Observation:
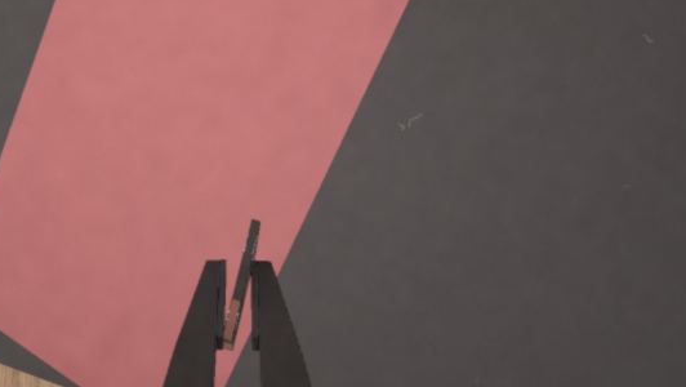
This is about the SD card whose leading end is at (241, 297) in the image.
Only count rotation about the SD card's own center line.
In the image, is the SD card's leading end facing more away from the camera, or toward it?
Away
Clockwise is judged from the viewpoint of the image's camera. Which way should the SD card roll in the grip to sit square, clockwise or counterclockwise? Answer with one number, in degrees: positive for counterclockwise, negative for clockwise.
15
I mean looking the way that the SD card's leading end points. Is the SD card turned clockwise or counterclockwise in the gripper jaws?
Clockwise
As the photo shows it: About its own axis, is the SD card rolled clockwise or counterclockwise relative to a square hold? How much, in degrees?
15° clockwise
